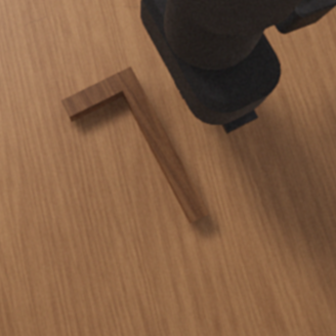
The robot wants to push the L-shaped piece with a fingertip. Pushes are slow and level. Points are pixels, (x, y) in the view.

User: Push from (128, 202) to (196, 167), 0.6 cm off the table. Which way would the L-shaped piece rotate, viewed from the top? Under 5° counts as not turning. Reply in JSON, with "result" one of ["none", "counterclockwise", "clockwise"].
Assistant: {"result": "counterclockwise"}
